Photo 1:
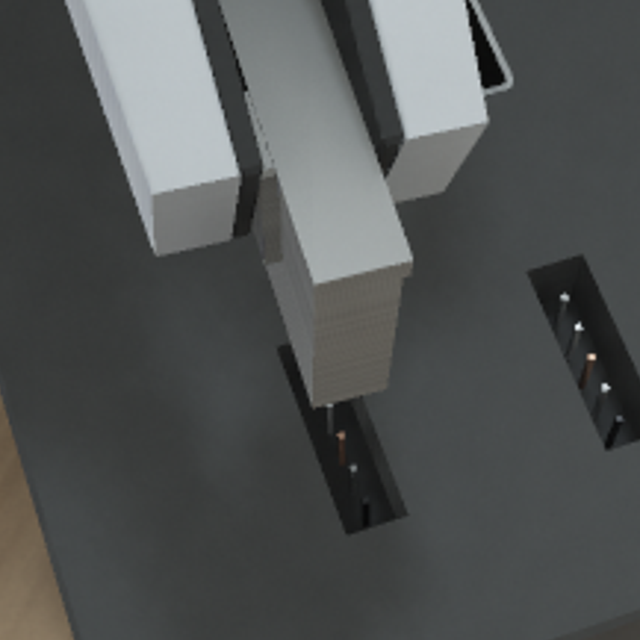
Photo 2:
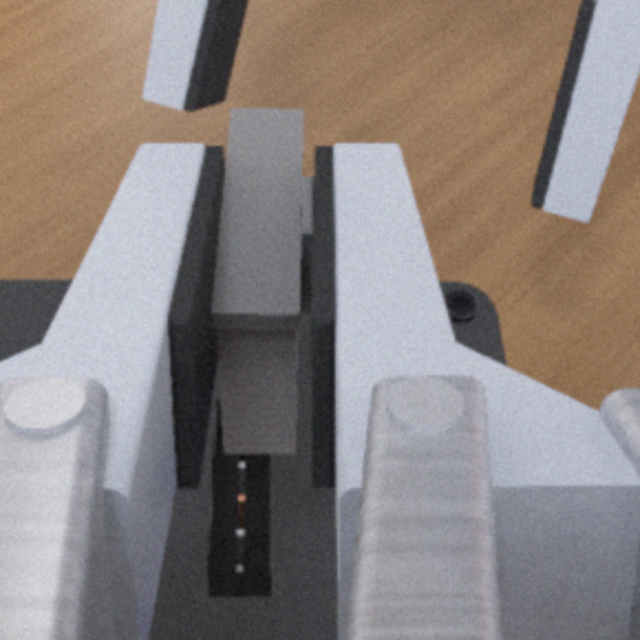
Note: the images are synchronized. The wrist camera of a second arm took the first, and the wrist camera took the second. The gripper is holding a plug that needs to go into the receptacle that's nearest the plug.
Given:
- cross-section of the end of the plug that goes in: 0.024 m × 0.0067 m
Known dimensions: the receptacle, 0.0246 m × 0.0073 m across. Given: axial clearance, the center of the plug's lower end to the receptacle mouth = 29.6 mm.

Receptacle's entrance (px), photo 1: [340, 429]
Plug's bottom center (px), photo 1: [309, 280]
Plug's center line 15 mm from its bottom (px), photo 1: [310, 174]
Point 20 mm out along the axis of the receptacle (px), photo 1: [336, 334]
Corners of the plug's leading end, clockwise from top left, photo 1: [235, 174], [306, 157], [386, 390], [312, 409]
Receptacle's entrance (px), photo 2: [241, 491]
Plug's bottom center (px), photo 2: [264, 349]
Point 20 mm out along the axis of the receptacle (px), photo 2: [242, 397]
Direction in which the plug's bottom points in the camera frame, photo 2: [-0.03, 0.79, 0.61]
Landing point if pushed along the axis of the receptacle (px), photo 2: [260, 494]
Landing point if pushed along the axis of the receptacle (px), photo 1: [321, 432]
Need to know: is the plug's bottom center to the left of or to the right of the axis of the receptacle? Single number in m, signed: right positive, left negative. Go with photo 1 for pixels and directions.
-0.0022
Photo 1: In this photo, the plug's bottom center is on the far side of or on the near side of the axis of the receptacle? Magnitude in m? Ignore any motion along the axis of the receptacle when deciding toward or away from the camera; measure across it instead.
0.0002 m to the near side
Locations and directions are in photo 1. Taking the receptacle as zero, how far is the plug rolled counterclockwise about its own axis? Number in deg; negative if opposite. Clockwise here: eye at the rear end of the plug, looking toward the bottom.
-2
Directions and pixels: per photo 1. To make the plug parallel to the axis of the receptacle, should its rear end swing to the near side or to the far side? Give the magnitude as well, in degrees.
2° to the far side
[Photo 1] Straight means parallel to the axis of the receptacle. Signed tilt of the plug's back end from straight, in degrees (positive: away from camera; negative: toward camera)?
-2°
